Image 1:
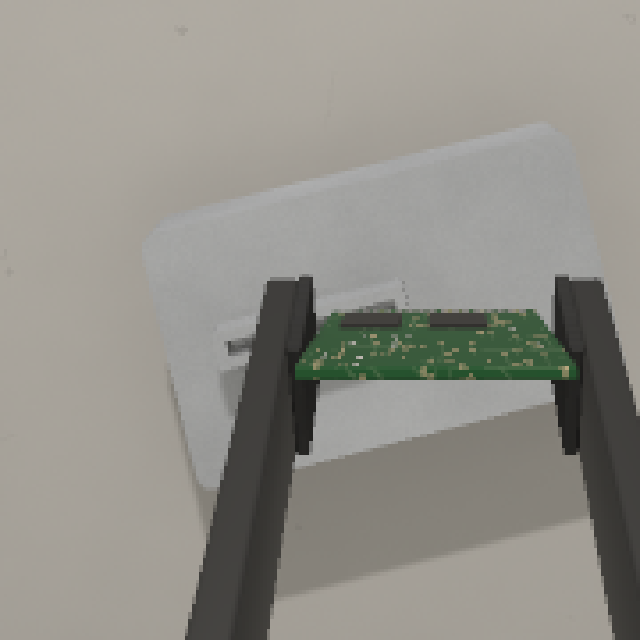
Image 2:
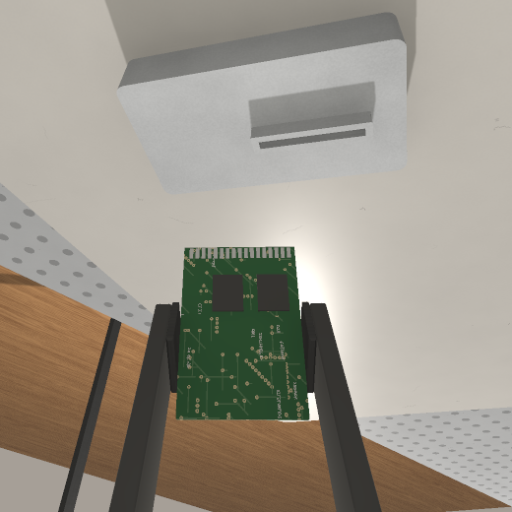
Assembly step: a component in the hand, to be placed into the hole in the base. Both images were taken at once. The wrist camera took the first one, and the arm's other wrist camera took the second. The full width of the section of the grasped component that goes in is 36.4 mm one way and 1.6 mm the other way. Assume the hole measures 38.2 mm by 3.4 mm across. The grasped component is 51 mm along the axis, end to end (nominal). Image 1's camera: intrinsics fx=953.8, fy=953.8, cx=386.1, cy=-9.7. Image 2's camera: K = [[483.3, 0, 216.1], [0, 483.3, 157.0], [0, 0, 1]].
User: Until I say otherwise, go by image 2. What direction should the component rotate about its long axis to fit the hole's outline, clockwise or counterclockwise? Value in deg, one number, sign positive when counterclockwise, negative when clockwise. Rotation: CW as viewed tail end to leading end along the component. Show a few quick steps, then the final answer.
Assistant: Across its leading end, its midline runs from (184, 248) to (294, 247)
Matched to the hole, that would run from (187, 253) to (293, 241)
So it's rolled about 13° clockwise
So: 13
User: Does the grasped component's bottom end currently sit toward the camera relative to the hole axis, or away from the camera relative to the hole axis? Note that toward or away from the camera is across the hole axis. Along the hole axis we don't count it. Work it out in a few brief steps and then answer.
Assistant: Image 2: leading end at (239, 247), hole at (311, 139)
Image 1: leading end at (433, 314), hole at (312, 328)
Let g be the gap along the axis, d the offset away from image 2's camera, and s the offset to the right in image 2
s ≈ -24.3 mm
In image 2 it looks 34.6 mm out along the axis: 0.67 g + 0.74 d + 0.08 s = 34.6
In image 1 it looks -4.5 mm out along the axis: 0.33 g - 0.93 d + 0.16 s = -4.5
Solving: g = 38.7 mm, d = 14.4 mm
So: Away
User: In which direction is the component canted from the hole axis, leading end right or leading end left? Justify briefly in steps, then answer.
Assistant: Leading end at (239, 247)
50 mm back along its center line: (242, 416)
If it were straight, that would be at (226, 407)
The difference has a component of 13.6 px right
At about 3.75 px/mm, that's 13.6 / 3.75 = 3.6 mm
Its tail end leans asin(3.6 / 50) = 4° that way, so its leading end points left
So: Left
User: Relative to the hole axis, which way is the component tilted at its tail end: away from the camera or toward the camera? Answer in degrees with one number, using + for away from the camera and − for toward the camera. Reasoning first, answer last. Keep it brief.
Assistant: If it were straight, the component would be seen about 55° from end-on
It's seen about 65° from end-on
Its tail end leans 65 - 55 = 10° away from the camera, so its leading end points toward the camera
So: 10
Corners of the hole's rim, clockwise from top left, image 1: (225, 342), (394, 299), (397, 314), (229, 357)
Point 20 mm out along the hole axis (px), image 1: (307, 363)
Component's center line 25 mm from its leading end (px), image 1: (434, 338)
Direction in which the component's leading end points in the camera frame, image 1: [0.05, 0.18, 0.98]
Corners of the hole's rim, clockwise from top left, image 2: (258, 142), (365, 128), (365, 135), (260, 149)
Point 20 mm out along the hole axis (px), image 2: (313, 179)
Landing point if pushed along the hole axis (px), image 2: (245, 165)
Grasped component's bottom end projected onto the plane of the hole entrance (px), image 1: (418, 256)
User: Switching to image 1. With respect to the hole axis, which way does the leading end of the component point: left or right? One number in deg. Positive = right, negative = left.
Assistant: 4
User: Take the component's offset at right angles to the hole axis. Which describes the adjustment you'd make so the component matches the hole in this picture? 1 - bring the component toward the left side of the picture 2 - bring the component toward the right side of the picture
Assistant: 1
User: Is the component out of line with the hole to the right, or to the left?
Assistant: right
